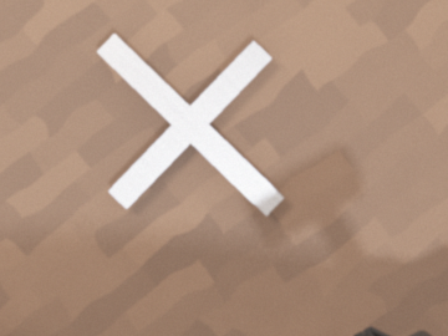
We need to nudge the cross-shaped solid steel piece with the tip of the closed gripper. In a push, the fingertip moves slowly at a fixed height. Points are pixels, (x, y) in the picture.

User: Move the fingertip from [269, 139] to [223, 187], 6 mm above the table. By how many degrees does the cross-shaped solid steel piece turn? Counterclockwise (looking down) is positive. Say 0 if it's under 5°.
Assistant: -23
